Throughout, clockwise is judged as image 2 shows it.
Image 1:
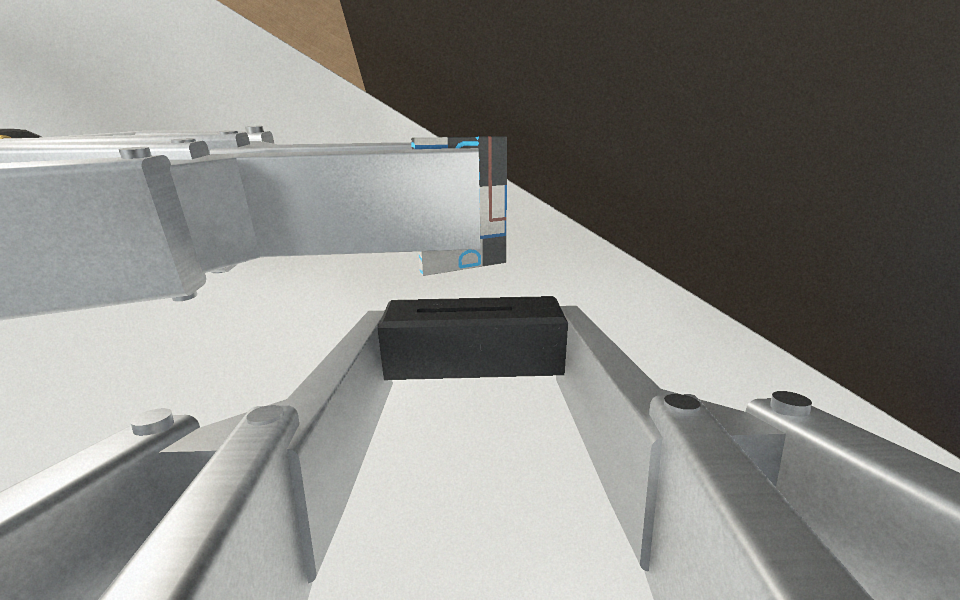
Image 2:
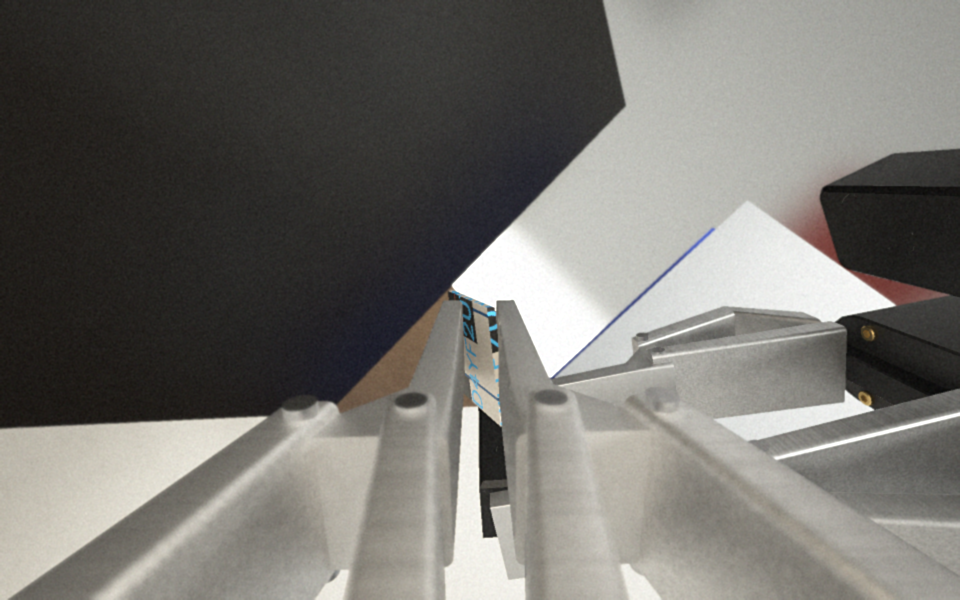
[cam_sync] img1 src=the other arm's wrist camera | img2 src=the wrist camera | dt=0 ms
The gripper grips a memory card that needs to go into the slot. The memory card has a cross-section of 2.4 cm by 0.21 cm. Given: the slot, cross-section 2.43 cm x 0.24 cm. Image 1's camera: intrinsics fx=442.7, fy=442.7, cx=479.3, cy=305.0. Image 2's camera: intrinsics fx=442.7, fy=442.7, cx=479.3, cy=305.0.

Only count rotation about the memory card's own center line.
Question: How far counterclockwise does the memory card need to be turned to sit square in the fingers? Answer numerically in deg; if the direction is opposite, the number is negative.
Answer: -27
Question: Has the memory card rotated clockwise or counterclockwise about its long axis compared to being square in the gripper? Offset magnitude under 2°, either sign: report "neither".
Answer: counterclockwise
